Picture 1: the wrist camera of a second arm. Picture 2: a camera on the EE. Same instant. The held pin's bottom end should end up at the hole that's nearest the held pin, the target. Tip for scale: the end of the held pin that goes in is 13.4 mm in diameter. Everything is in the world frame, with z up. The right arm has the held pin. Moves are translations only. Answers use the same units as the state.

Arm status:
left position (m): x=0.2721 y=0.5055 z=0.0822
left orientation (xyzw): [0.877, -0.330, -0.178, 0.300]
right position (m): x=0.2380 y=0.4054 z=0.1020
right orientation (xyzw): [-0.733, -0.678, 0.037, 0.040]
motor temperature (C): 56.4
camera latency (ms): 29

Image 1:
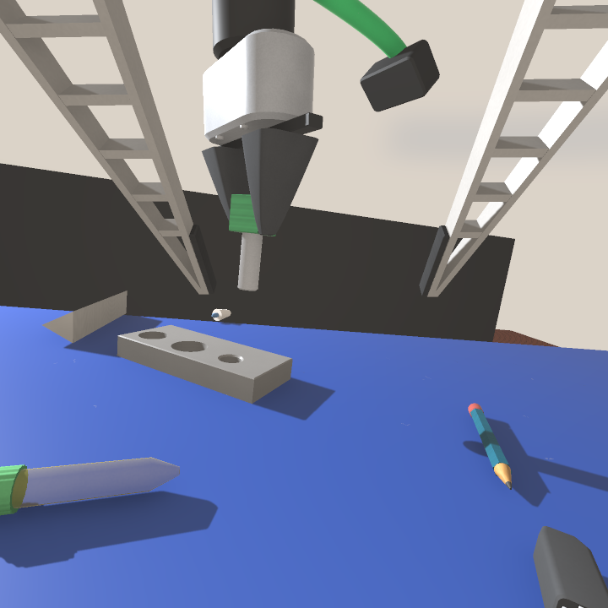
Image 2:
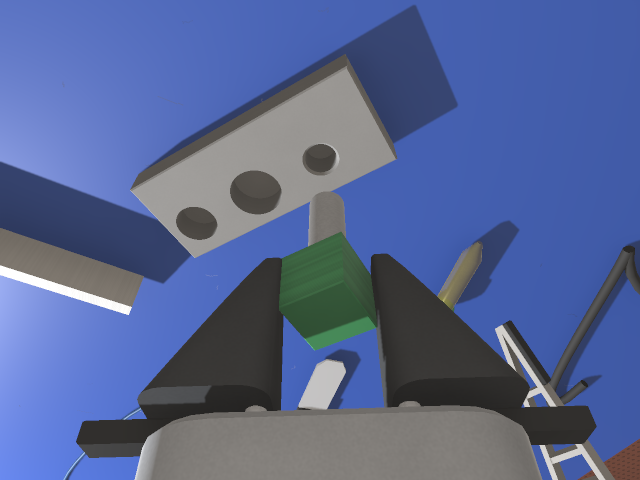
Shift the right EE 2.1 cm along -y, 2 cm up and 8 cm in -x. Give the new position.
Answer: x=0.1580 y=0.3844 z=0.1220
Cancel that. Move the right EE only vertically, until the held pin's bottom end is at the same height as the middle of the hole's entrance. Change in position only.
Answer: x=0.0000 y=0.0000 z=-0.0487
